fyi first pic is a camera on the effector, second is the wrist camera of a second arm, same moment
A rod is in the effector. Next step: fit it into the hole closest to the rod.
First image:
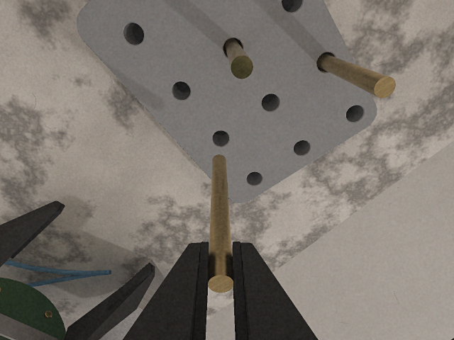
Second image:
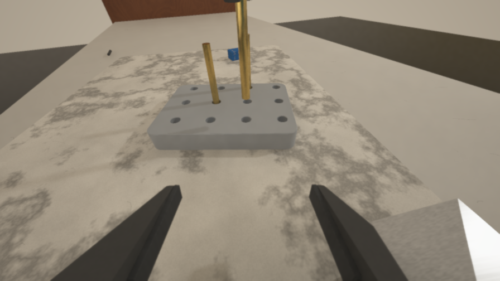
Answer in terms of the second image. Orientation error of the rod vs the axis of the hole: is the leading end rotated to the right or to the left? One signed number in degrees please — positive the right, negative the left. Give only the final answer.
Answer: 0

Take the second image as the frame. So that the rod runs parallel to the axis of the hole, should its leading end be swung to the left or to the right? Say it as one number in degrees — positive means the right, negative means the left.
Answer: 0

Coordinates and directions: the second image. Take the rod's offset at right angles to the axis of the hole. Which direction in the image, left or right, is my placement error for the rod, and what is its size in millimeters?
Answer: Right, 1 mm

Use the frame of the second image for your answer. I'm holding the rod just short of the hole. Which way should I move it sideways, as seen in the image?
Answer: Left.

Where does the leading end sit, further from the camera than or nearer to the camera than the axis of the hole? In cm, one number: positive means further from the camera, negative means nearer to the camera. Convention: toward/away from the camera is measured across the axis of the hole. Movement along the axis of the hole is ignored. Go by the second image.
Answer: -0.2

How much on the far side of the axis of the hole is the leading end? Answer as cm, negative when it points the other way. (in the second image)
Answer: -0.2

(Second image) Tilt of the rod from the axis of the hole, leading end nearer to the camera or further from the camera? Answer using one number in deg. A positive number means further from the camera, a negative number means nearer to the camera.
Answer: 0
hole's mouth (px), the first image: (220, 138)
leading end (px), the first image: (219, 160)
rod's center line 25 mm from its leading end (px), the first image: (219, 192)
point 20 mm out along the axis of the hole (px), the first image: (221, 156)
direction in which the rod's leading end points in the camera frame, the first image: [-0.03, -0.48, 0.88]
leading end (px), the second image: (245, 97)
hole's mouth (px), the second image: (246, 119)
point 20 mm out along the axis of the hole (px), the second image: (244, 96)
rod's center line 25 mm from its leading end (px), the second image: (244, 61)
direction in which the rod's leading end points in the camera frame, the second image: [0.03, 0.74, 0.67]
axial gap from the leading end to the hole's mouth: 2.0 cm
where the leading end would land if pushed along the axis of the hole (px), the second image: (247, 120)
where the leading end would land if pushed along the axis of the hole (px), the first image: (218, 142)
